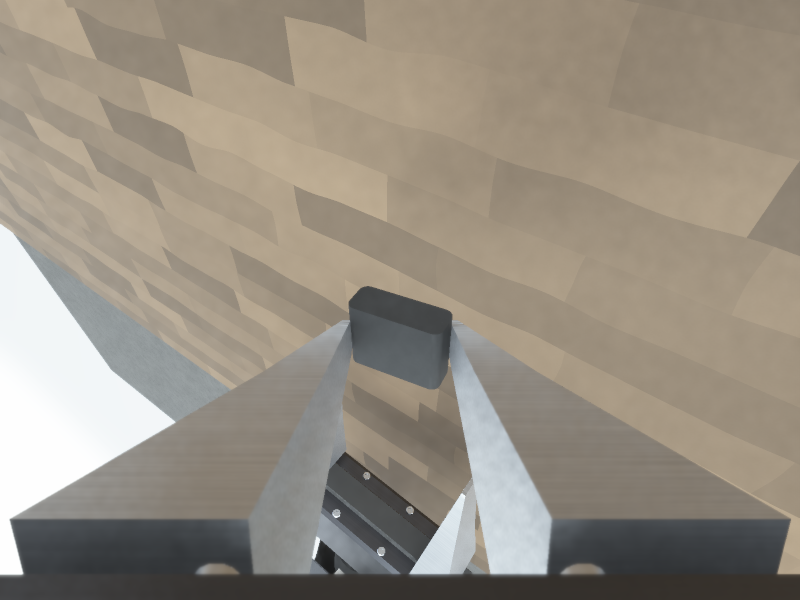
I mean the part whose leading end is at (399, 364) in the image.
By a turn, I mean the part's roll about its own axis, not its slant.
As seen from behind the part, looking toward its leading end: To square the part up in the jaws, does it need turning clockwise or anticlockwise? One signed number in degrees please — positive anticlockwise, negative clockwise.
26
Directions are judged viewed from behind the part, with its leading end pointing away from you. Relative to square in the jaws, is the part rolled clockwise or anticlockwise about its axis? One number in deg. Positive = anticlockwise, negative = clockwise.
-26
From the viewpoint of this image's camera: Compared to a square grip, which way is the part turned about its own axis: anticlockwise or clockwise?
Clockwise
